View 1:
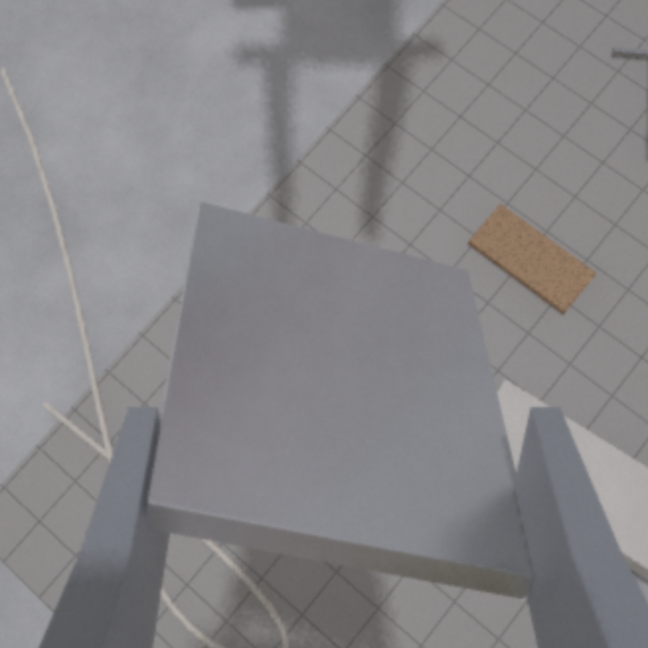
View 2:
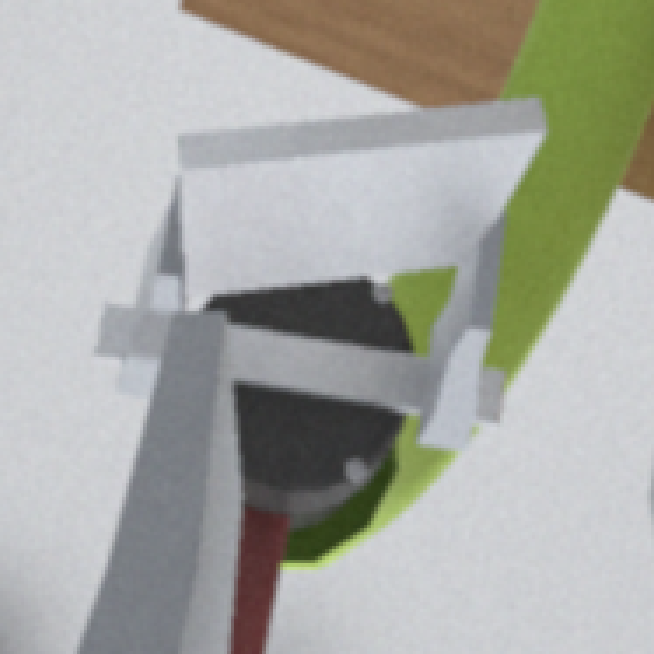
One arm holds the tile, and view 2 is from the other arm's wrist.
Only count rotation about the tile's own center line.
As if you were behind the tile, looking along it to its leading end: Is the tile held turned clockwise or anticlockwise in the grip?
clockwise

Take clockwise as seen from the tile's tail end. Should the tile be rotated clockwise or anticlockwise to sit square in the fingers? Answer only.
anticlockwise

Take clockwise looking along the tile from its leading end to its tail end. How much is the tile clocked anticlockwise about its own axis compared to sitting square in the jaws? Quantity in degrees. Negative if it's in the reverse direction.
17

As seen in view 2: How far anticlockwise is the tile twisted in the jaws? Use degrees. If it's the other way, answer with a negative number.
17
